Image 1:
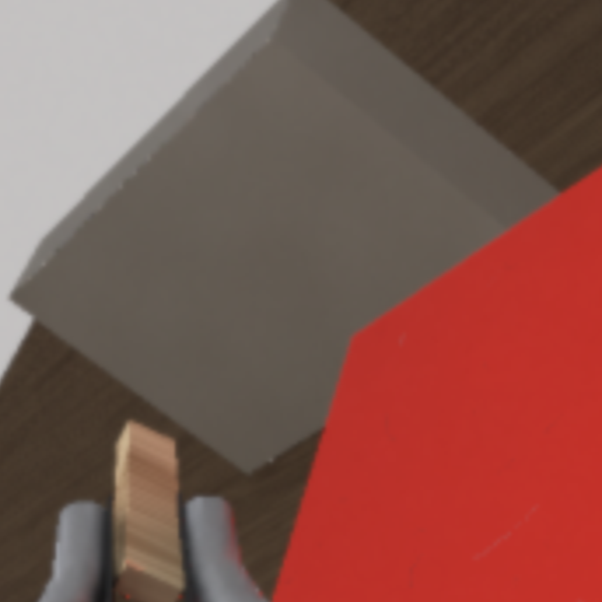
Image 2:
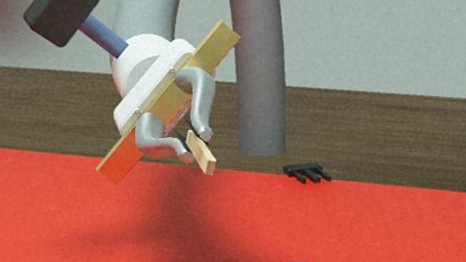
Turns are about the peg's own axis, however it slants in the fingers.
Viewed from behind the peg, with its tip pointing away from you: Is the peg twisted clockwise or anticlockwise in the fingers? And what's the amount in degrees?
29 degrees clockwise

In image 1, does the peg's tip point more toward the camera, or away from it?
away

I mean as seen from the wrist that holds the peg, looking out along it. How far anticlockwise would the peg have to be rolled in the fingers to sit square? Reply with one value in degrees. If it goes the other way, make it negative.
29

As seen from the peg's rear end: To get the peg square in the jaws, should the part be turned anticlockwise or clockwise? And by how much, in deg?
29 degrees anticlockwise

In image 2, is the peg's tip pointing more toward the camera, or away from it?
toward
